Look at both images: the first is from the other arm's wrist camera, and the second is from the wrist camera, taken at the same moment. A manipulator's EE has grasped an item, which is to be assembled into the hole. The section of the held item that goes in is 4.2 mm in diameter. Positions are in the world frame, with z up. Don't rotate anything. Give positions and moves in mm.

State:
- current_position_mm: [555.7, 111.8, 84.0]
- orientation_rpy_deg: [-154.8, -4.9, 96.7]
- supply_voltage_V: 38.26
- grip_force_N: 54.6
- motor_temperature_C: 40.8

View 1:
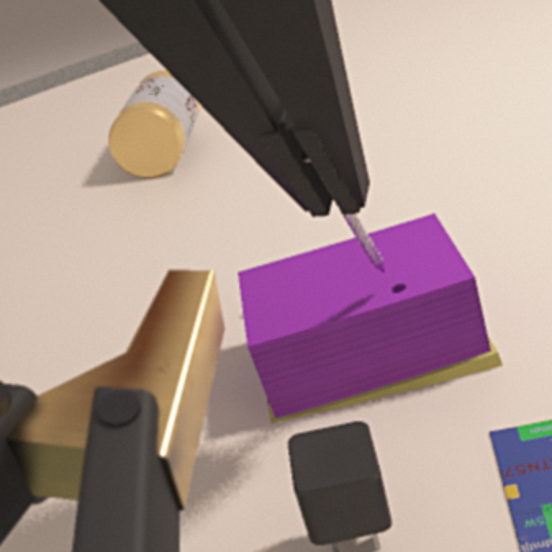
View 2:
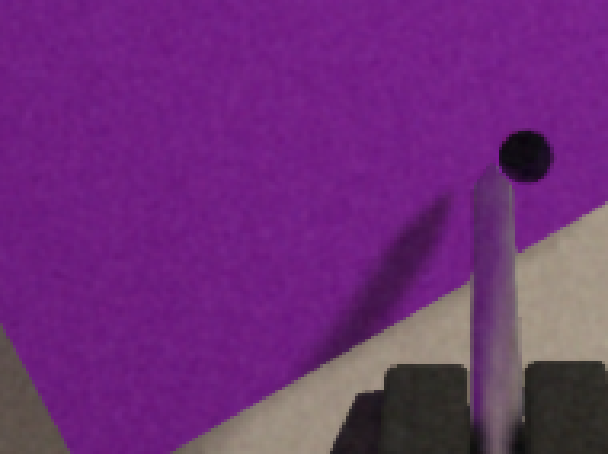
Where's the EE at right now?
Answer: [555.7, 111.8, 84.0]
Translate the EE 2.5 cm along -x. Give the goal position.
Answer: [530.7, 111.8, 84.0]
